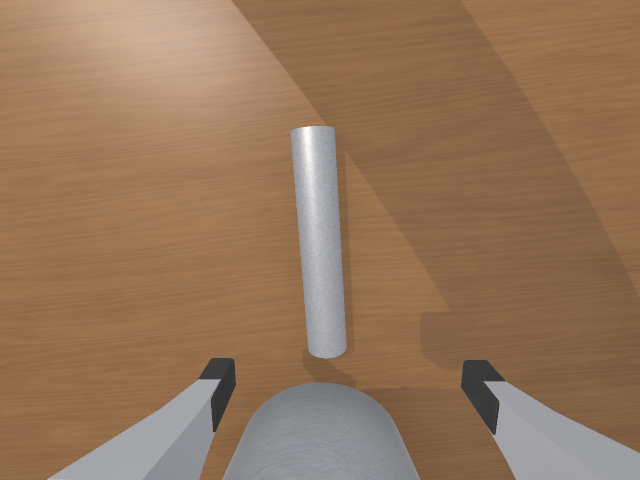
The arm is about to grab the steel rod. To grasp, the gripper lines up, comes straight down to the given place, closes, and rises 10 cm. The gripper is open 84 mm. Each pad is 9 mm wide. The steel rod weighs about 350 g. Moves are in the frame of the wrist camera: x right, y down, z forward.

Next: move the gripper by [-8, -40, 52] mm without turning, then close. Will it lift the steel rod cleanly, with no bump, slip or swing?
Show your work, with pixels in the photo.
Open fingertips: [247, 256] and [401, 257]
Their height above the table: 10 mm
Way in: clear.
The fingers overlap it by 12 mm from their tips.
Width at the pads: 22 mm
Once gripped, the pads press on it head-on.
Weight: about 350 g
Center of mass: [320, 246], 6 mm horizontally from the middle of where it's gripped
The pads can hold that.
Answer: Yes.

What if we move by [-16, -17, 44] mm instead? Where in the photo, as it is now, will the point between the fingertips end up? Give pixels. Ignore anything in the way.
[309, 302]

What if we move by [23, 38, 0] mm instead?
[410, 475]

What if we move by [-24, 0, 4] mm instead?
[283, 368]

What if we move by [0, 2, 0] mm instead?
[348, 378]

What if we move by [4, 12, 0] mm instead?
[357, 405]

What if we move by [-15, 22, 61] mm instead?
[311, 364]

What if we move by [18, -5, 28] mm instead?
[380, 336]

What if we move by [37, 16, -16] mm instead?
[469, 447]
